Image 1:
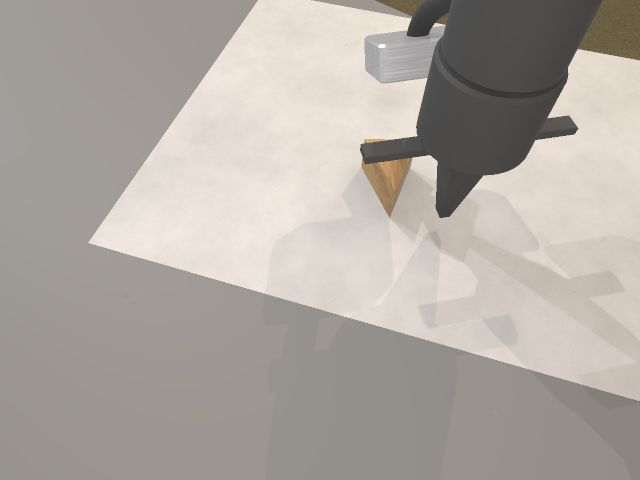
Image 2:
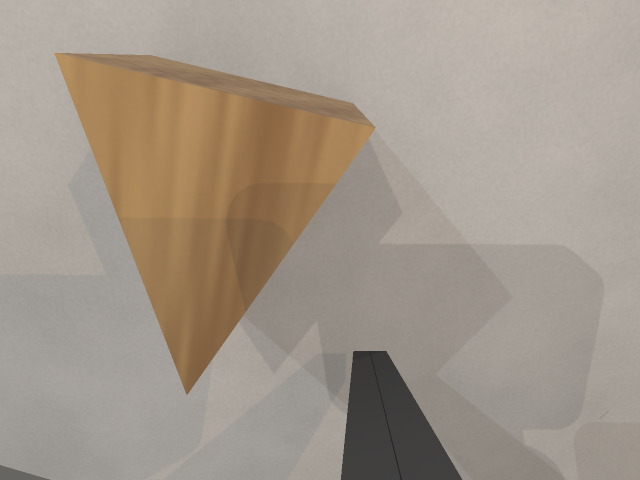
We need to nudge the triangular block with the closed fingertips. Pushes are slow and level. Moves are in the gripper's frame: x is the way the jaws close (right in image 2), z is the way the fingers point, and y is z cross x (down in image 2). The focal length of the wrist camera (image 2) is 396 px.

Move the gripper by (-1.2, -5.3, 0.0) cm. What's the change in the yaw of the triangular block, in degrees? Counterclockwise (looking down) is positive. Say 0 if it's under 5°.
26
